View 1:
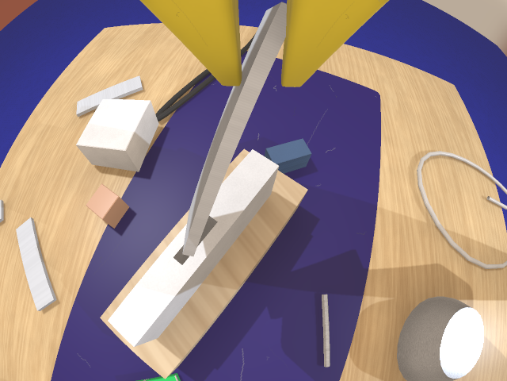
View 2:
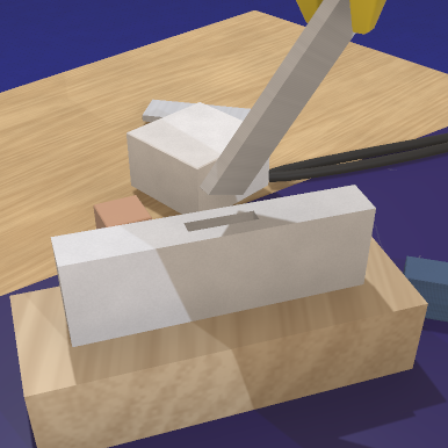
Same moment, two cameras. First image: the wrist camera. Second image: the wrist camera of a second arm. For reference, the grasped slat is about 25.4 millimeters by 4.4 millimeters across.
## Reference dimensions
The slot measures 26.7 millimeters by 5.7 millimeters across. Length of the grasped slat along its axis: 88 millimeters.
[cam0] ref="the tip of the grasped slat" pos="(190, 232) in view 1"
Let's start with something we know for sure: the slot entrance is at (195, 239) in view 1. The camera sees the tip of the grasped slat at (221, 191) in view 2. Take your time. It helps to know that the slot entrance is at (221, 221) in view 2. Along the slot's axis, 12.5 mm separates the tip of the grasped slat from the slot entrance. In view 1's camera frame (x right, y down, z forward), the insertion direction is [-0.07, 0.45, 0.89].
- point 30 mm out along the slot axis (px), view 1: (182, 218)
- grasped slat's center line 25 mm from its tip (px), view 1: (206, 186)
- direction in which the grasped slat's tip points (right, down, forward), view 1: [-0.39, 0.77, 0.50]
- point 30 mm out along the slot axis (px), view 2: (221, 146)
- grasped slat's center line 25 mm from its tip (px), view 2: (261, 132)
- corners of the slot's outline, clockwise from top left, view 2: (183, 223), (253, 210), (259, 219), (188, 231)
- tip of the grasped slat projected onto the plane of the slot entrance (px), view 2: (221, 221)
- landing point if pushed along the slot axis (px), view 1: (195, 239)

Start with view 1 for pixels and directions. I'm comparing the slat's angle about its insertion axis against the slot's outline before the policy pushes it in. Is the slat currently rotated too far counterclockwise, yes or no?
Yes.

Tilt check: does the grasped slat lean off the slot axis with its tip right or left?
left

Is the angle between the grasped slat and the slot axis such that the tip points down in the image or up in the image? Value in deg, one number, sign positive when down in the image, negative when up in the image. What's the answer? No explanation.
27

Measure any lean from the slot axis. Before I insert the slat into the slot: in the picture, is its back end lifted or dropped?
Lifted

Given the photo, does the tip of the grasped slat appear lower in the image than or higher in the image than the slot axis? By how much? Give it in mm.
0.0 mm
